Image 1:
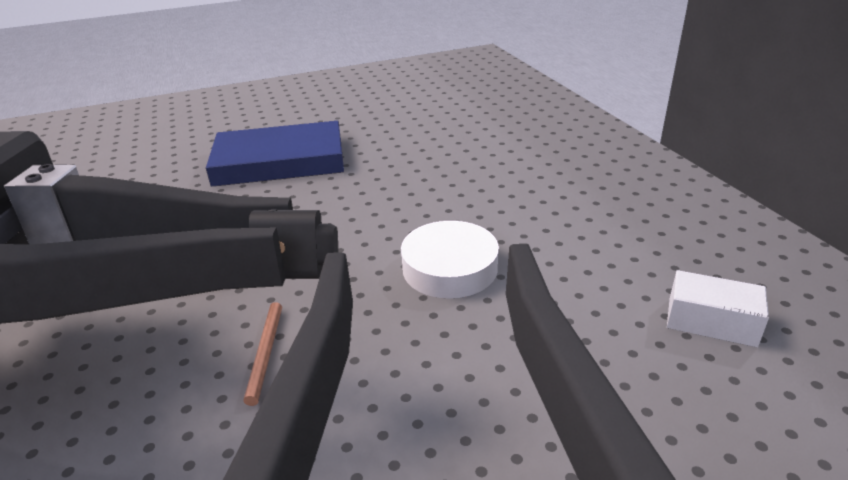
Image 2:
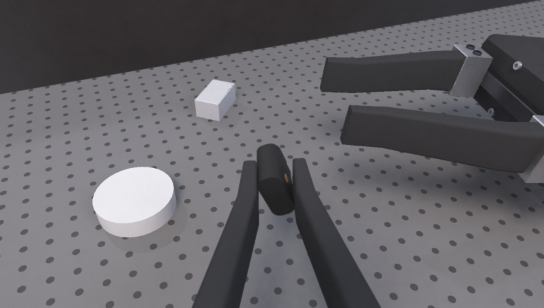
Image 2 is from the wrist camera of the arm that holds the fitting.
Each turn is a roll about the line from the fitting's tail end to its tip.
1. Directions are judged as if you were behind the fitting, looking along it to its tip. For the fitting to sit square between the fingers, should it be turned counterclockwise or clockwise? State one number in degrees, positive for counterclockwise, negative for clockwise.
-20
